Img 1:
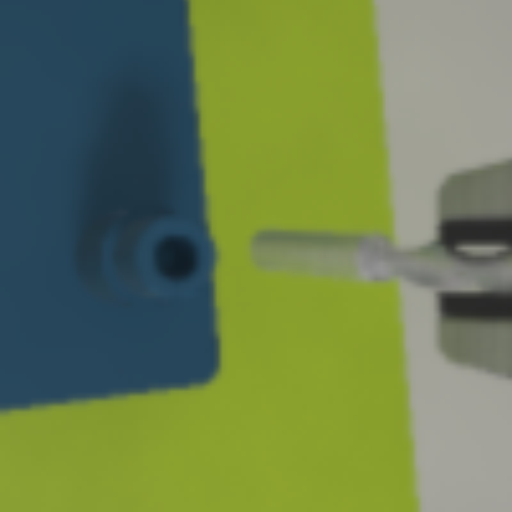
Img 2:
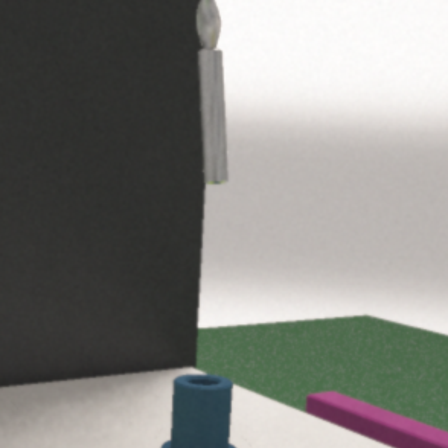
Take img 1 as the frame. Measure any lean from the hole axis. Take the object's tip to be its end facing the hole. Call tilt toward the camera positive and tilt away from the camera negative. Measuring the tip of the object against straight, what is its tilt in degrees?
+6°
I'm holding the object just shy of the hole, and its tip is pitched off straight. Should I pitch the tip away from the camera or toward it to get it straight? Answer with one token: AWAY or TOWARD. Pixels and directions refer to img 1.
AWAY
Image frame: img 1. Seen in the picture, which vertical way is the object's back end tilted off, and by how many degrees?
Down, 3°
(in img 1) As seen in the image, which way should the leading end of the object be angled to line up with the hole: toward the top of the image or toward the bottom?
bottom
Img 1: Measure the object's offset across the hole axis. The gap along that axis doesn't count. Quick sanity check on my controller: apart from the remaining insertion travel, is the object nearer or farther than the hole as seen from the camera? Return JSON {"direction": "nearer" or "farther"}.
{"direction": "nearer"}
